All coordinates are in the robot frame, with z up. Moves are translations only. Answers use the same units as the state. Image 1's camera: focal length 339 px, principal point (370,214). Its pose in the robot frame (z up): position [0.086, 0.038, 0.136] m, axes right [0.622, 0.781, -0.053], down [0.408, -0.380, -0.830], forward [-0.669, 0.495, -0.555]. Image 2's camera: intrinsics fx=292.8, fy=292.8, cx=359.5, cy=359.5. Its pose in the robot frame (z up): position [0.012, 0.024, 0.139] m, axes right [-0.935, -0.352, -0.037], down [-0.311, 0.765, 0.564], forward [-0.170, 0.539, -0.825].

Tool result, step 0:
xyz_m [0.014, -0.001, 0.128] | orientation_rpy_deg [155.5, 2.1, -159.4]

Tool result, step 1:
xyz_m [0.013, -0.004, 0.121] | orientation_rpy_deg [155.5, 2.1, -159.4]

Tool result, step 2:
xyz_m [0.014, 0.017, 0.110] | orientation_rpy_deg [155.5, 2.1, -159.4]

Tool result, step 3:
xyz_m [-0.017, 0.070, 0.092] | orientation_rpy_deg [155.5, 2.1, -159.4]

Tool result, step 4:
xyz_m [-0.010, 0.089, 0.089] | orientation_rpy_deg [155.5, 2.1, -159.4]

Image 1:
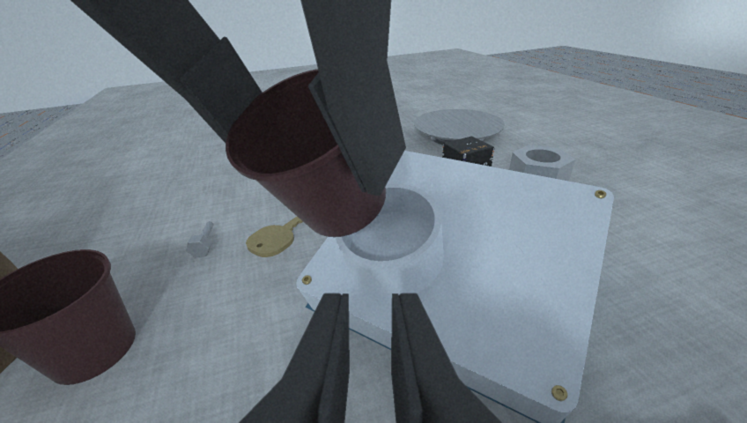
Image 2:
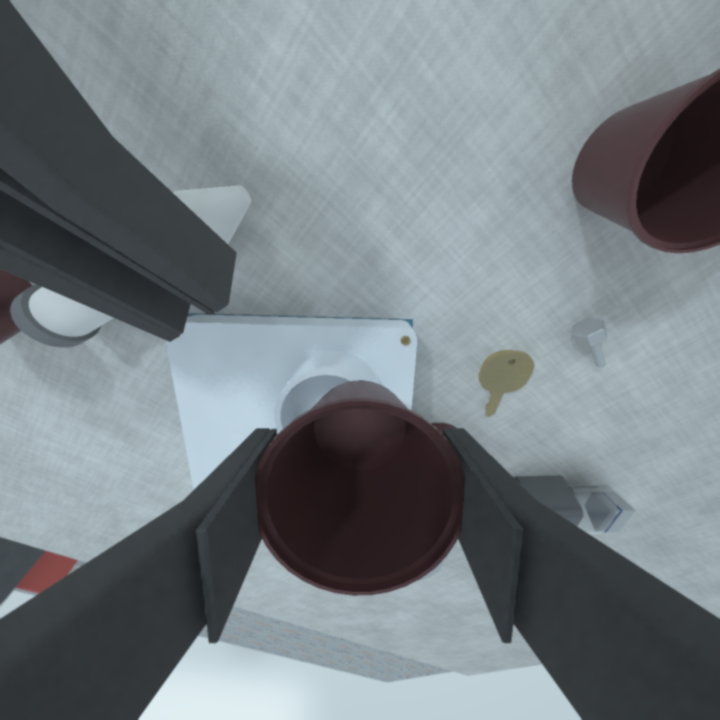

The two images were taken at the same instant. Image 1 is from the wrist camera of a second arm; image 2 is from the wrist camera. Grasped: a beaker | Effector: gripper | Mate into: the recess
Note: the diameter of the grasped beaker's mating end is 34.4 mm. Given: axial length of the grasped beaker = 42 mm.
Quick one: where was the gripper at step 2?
[0.014, 0.017, 0.110]

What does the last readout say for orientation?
[155.5, 2.1, -159.4]

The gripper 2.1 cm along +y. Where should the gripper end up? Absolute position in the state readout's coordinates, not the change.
[-0.010, 0.110, 0.089]
